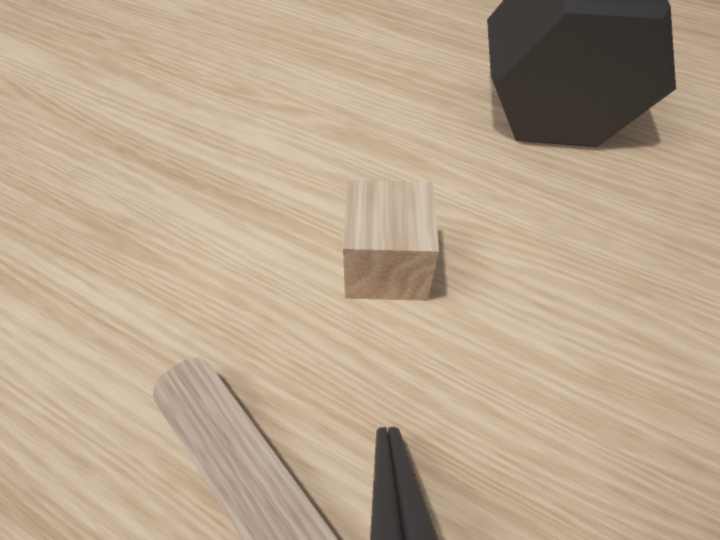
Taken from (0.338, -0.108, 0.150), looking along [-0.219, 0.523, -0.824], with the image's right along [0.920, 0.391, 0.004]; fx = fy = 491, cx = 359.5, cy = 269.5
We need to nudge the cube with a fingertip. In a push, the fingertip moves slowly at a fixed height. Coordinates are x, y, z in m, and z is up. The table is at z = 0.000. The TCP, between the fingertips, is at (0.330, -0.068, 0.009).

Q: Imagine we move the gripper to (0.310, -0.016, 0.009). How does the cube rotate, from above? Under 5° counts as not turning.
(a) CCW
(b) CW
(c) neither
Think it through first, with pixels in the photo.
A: The push goes from (387, 434) to (387, 273).
In the photo, it goes mostly up.
The center of mass is at (388, 241). Projected to the push's height, it's at (387, 251).
The push's line passes through the center of mass.
Pushing up, through the center of mass, slides it with almost no turn.
Answer: c

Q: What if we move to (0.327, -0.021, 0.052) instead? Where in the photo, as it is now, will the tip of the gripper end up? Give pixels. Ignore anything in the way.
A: (449, 216)
